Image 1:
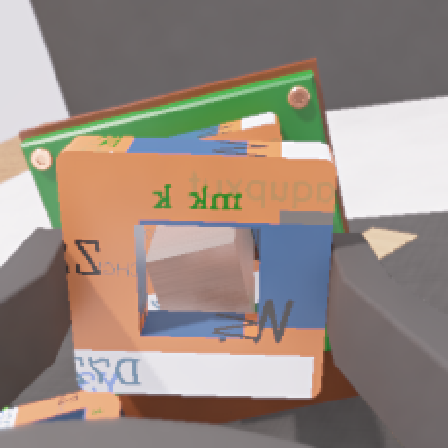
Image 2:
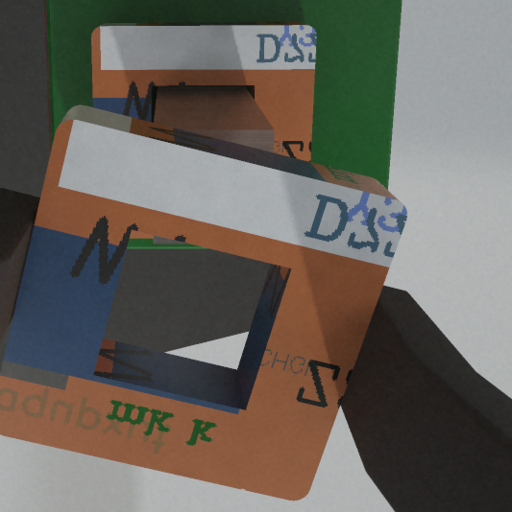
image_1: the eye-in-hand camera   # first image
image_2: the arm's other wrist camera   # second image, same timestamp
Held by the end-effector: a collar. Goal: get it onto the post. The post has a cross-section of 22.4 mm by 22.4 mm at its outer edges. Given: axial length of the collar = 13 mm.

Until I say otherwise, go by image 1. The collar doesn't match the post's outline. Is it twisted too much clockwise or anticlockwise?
clockwise
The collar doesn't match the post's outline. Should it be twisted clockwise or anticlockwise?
anticlockwise
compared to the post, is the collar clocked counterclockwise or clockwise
clockwise
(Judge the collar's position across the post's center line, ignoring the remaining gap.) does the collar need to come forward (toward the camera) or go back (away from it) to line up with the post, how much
back, 14.9 mm
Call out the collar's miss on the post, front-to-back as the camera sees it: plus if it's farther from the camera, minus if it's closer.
-14.9 mm
